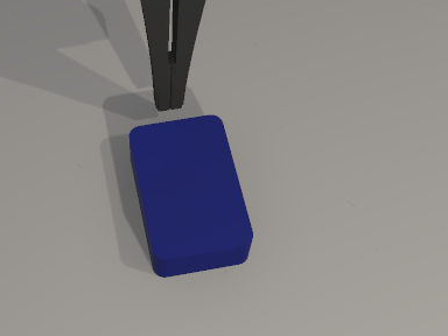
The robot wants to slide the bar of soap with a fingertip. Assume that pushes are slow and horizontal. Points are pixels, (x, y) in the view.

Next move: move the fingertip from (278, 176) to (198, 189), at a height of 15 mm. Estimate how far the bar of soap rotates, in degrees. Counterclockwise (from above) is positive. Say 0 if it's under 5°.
0
